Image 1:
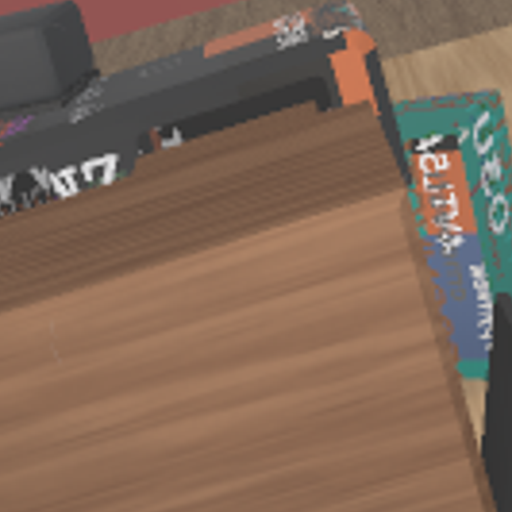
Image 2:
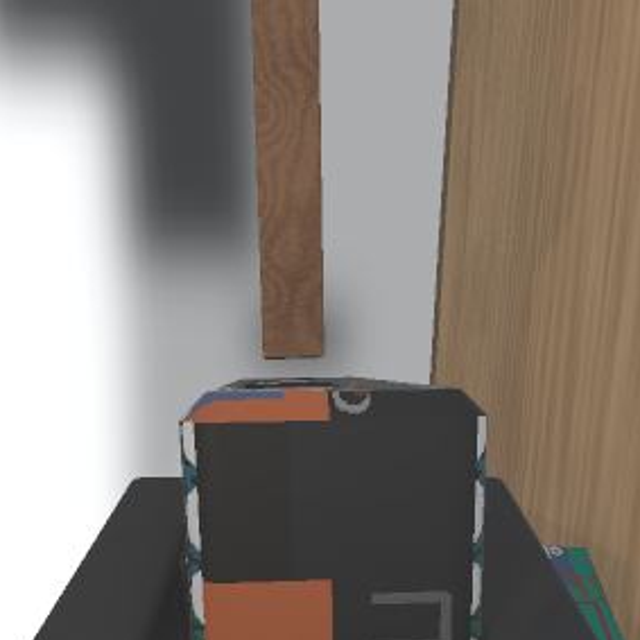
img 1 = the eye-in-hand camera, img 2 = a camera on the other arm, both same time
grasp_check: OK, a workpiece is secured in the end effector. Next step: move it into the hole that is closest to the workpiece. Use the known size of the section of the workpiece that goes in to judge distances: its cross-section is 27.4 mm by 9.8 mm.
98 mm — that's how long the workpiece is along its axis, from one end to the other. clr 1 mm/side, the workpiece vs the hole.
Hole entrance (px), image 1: (239,142)
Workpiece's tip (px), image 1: (234,160)
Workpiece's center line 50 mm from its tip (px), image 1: (233,279)
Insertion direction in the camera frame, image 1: [-0.01, -0.44, 0.90]
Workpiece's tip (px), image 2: (291,357)
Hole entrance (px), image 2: (283,379)
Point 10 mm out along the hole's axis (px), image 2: (282,321)
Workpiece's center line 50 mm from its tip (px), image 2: (283,37)
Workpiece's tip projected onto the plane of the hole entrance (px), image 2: (292,379)
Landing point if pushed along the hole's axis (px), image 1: (235,154)
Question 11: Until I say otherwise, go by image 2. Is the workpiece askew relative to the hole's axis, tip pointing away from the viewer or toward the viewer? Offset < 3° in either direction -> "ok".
ok
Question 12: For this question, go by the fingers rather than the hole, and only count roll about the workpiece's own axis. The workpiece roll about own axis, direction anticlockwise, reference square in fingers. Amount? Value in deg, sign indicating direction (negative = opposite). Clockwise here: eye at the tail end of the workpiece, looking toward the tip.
+18
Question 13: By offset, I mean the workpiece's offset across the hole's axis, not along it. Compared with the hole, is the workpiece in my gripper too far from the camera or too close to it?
It's too close to the camera.
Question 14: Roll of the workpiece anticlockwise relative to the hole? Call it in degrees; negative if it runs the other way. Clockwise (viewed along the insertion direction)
0
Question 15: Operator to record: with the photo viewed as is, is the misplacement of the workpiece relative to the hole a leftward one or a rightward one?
Rightward
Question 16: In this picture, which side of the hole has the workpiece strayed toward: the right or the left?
It has strayed toward the right.
